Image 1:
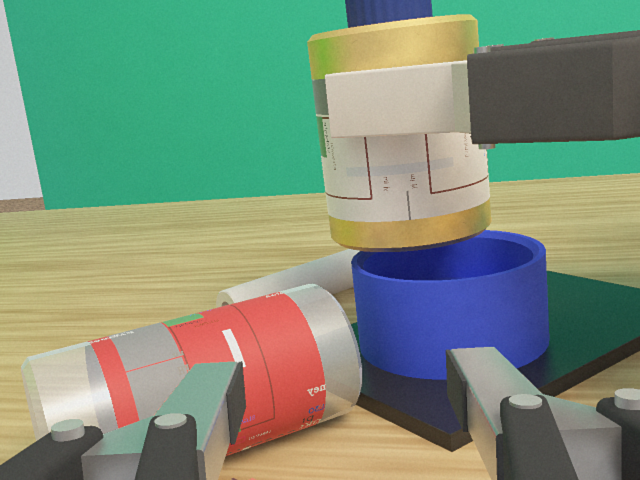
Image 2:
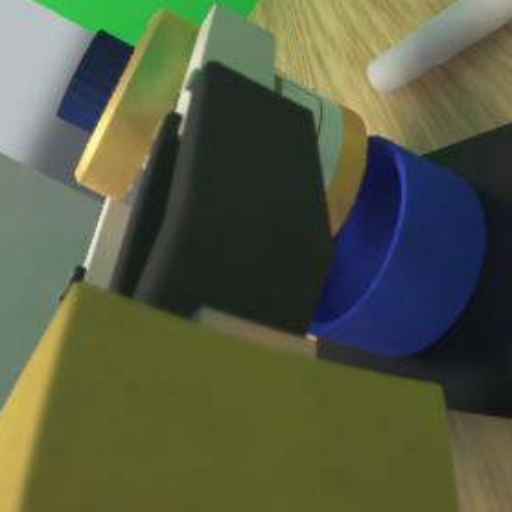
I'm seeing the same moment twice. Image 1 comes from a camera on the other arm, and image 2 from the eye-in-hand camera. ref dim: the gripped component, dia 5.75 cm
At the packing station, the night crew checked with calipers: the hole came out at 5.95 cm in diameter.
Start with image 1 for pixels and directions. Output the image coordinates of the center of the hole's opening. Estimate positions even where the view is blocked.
(446, 253)
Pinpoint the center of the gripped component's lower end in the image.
(410, 232)
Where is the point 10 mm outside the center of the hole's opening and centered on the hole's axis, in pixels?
(443, 225)
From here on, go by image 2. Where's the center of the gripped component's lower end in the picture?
(317, 191)
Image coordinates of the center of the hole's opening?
(335, 231)
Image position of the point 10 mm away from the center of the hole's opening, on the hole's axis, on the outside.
(309, 221)
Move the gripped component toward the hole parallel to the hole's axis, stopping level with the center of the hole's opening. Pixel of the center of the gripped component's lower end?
(335, 199)
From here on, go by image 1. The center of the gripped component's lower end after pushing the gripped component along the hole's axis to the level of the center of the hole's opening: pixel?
(412, 251)
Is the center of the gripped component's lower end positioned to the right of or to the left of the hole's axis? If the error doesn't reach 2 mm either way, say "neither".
Left
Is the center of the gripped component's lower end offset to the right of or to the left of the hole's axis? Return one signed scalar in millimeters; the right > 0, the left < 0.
-12.0
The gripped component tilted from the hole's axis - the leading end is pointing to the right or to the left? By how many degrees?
1 deg right
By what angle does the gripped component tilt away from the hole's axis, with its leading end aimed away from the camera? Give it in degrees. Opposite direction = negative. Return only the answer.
0
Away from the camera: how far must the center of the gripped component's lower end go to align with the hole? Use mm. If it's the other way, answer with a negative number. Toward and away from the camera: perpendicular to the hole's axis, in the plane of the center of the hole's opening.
-5.5
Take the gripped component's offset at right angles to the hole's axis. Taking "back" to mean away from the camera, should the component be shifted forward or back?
forward
